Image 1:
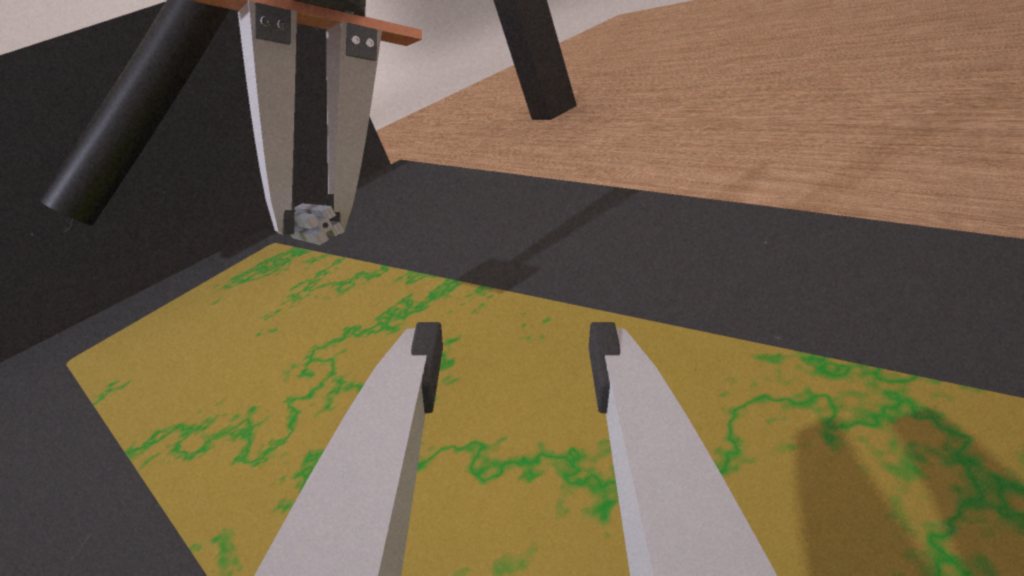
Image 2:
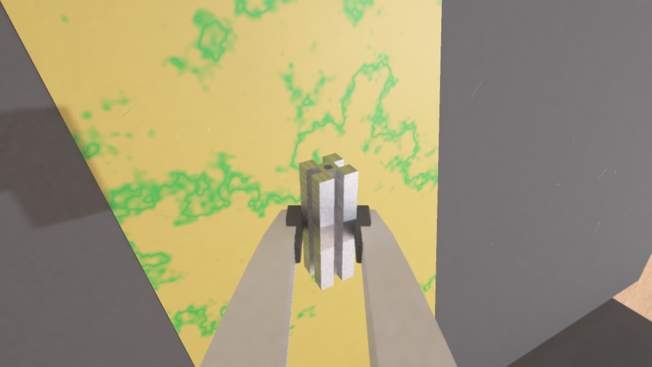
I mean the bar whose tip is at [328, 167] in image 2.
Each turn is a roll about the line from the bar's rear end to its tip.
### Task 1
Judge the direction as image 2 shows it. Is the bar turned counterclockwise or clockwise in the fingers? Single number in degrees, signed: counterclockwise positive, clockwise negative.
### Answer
30

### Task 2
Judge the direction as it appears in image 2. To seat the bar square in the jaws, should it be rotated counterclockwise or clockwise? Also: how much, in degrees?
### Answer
Clockwise, 30°

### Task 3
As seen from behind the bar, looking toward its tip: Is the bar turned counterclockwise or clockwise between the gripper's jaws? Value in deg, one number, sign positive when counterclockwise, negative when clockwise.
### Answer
-30
